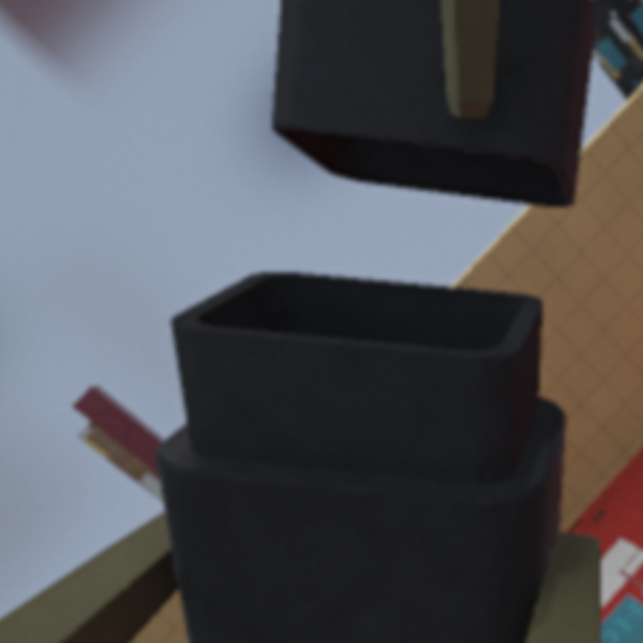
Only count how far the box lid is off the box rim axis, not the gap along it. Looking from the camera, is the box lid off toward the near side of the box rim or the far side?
Far side
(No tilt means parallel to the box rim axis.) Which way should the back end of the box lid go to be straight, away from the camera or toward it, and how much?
Toward the camera, 19 degrees.
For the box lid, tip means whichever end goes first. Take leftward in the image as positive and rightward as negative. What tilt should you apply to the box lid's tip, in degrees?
-7°
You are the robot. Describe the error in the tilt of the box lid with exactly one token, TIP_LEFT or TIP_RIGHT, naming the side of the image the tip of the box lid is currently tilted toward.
TIP_LEFT
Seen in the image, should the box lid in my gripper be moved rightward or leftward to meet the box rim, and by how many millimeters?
Leftward, 9 mm
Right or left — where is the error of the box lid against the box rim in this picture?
Right
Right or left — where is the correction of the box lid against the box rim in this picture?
Left
